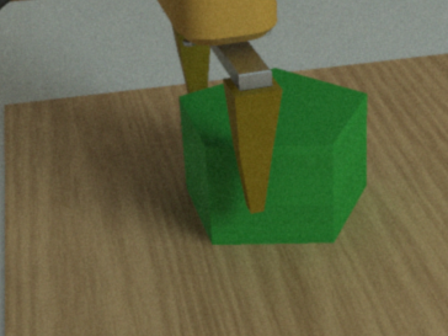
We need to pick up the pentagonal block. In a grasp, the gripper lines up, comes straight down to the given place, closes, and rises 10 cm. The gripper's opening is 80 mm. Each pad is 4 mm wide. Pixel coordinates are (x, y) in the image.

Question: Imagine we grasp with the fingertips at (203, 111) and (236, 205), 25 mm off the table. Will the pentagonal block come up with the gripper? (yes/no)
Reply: yes
